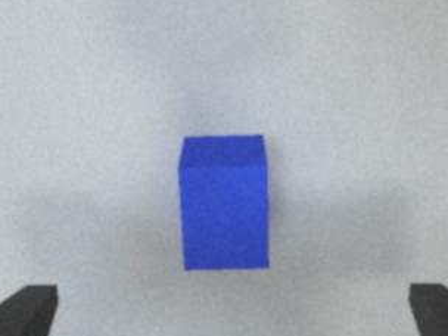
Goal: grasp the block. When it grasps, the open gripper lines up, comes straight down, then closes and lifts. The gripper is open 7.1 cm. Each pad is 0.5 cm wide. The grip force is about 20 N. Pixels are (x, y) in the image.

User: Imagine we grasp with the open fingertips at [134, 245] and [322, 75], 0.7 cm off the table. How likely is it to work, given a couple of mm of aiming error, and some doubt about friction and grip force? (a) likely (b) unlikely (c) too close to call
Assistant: c
